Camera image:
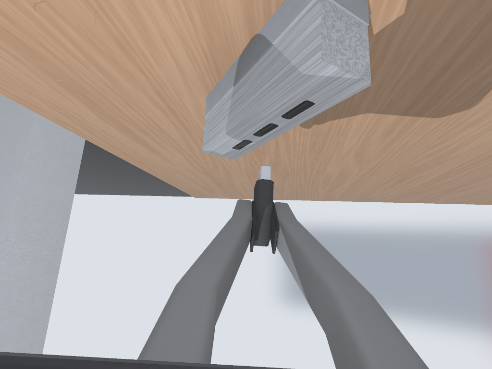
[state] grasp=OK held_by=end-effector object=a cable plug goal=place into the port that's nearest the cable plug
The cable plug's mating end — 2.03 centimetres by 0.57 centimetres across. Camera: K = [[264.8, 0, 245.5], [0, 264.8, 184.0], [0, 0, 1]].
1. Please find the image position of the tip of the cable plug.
(264,170)
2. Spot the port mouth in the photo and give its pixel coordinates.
(265,130)
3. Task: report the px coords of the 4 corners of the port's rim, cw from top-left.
(251,134), (270,122), (279,125), (260,137)
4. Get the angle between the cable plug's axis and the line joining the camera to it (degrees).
73.3 degrees
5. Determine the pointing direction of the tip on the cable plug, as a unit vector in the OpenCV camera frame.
[0.07, -0.97, 0.23]
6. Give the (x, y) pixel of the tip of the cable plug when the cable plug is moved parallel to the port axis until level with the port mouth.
(265,129)
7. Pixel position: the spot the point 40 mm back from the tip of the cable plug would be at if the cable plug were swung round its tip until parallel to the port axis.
(261,240)
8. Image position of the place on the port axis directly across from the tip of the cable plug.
(263,171)
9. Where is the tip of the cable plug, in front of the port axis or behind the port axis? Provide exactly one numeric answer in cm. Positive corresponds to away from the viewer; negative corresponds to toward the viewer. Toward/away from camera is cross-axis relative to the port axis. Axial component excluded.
-0.08
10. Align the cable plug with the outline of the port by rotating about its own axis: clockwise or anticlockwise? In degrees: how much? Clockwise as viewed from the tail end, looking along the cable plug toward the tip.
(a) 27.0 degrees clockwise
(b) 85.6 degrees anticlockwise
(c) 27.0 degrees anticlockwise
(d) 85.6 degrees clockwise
a
